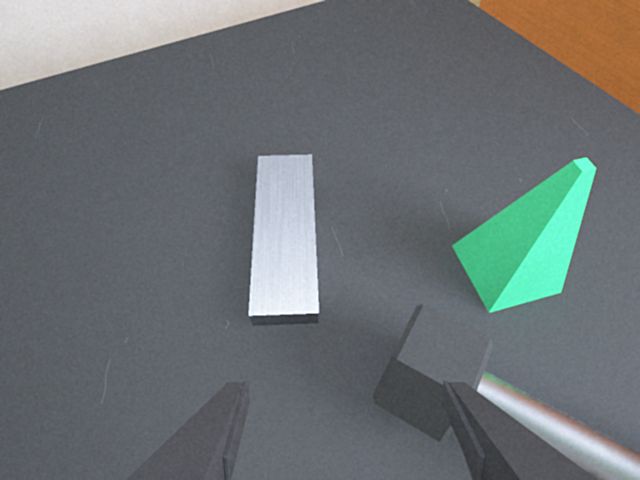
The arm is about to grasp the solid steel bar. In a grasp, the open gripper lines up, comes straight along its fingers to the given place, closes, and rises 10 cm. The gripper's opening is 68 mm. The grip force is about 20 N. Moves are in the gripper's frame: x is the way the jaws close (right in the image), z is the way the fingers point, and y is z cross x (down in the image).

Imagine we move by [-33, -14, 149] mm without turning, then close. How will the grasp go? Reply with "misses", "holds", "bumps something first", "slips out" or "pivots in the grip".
misses

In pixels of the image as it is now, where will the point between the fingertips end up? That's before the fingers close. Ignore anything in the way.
[284, 236]

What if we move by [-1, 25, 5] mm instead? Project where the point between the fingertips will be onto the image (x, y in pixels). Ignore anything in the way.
[341, 440]

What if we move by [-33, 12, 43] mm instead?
[266, 354]

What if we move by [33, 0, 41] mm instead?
[413, 332]

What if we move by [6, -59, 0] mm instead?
[369, 229]
